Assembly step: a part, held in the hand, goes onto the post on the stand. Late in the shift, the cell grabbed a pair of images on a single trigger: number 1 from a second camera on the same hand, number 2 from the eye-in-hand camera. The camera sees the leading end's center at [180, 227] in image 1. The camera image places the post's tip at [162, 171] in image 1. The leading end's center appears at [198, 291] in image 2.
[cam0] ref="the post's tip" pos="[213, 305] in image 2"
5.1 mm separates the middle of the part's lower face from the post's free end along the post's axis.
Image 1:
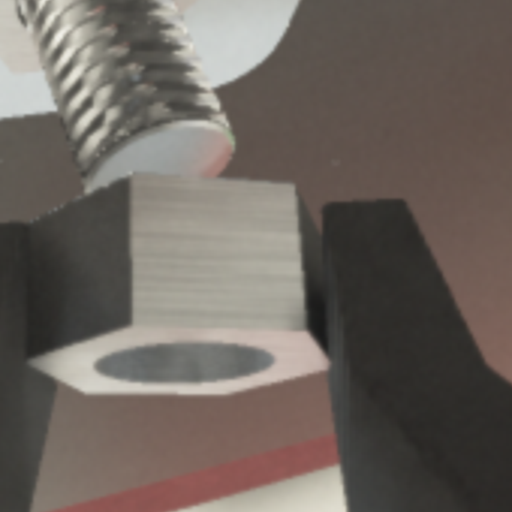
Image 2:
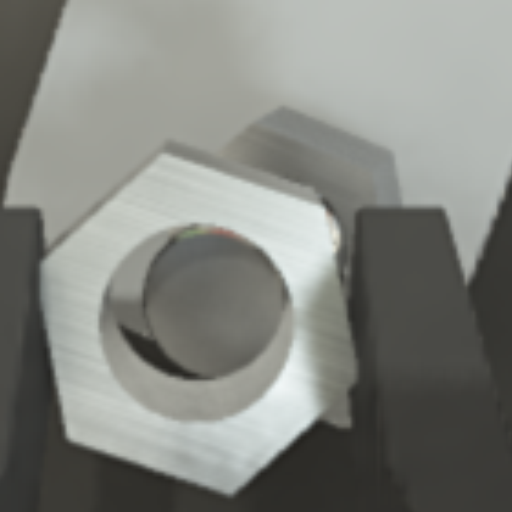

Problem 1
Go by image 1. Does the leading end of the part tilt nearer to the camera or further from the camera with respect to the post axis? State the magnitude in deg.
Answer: nearer, 4 deg
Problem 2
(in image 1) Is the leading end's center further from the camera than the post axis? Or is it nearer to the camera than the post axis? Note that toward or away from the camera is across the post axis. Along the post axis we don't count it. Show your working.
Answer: Image 1: leading end at [180, 227], post at [162, 171]
Image 2: leading end at [198, 291], post at [213, 305]
Let g be the gap along the axis, d the offset away from image 1's camera, and s the offset to the right in image 1
s ≈ -0.3 mm
In image 1 it looks 5.8 mm out along the axis: 0.88 g + 0.48 d = 5.8
In image 2 it looks 0.2 mm out along the axis: 0.41 g - 0.59 d + 0.7 s = 0.2
Solving: g = 5.1 mm, d = 2.8 mm
So: further
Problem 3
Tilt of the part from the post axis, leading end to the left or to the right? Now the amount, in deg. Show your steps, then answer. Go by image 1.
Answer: Leading end at [180, 227]
10 mm back along its center line: [183, 327]
If it were straight, that would be at [215, 317]
The difference has a component of 32.9 px to the left
At about 10.67 px/mm, that's 32.9 / 10.67 = 3.1 mm
Its tail end leans asin(3.1 / 10) = 18° that way, so its leading end points to the right
So: right, 18 deg
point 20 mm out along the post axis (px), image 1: [233, 355]
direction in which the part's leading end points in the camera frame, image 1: [-0.04, -0.92, 0.39]
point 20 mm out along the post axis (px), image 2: [142, 370]
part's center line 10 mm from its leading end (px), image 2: [197, 313]
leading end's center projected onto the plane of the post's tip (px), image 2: [214, 277]
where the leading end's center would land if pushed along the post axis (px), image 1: [163, 184]
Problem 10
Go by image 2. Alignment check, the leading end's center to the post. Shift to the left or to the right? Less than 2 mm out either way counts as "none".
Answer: none
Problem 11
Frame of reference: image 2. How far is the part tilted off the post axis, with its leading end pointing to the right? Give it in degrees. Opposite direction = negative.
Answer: -18
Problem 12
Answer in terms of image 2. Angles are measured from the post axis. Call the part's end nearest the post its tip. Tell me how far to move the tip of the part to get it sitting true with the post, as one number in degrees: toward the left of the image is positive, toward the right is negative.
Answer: -18°
